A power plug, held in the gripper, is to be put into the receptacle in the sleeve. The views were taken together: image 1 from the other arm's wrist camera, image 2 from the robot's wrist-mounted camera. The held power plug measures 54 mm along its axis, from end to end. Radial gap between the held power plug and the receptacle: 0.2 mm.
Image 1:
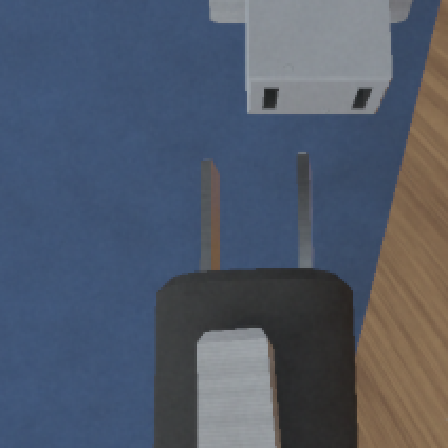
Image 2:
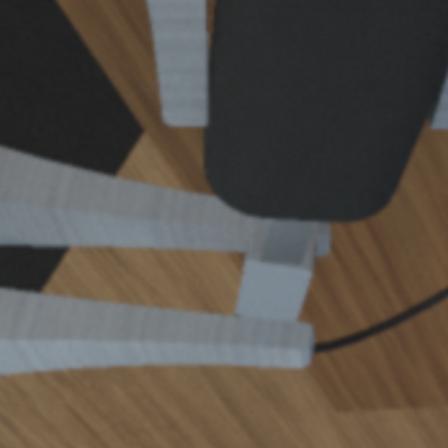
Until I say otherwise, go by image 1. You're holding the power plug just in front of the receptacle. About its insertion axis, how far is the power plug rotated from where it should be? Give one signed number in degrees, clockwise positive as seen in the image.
-9°
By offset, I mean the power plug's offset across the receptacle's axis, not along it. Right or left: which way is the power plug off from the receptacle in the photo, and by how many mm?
Left, 8.2 mm
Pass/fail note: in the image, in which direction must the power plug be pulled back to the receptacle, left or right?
Right
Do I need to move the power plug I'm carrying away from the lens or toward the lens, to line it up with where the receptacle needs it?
I need to move it away from the lens.
